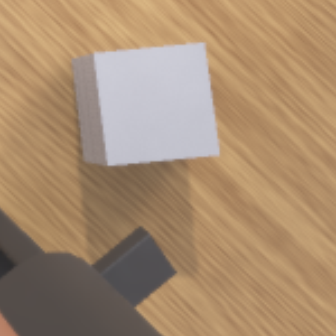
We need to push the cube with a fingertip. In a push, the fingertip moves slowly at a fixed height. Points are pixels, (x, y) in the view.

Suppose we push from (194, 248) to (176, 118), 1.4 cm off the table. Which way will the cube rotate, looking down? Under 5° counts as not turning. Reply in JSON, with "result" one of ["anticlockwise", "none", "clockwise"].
{"result": "anticlockwise"}
